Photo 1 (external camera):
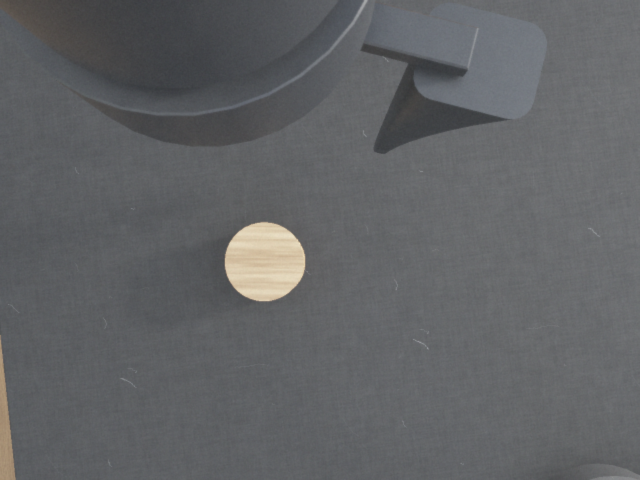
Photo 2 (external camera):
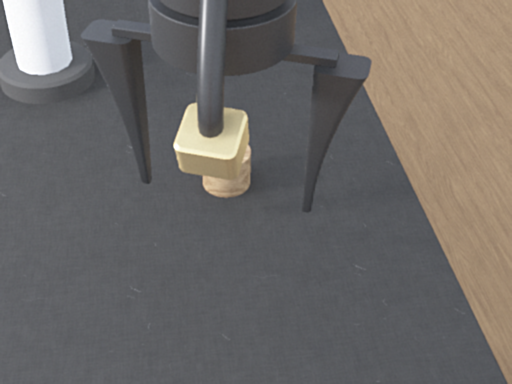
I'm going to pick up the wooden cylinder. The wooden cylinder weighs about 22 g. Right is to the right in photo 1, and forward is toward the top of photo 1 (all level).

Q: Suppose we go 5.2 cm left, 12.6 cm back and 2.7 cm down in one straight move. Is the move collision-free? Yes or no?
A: Yes
